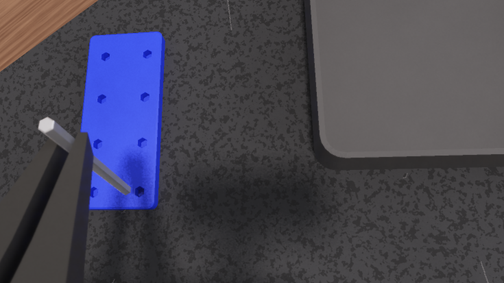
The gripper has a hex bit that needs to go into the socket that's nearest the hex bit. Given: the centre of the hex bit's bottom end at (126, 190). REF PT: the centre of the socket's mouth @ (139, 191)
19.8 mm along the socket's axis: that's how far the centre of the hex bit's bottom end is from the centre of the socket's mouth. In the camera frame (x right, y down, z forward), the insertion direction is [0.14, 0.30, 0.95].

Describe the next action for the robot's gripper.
Swing the hex bit's tail end 7° down in the image and 2° away from the camera, pivoting on its tip. Shift the hex bit 1.3 mm up in the image and 0.8 mm away from the camera. Then push it straight in.
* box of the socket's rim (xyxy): [134, 186, 143, 196]
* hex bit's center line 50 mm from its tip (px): (88, 159)
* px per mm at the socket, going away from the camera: 1.9
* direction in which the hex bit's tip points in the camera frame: [0.06, 0.39, 0.92]
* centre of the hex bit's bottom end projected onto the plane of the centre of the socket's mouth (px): (139, 194)
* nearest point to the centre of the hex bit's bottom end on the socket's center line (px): (125, 186)
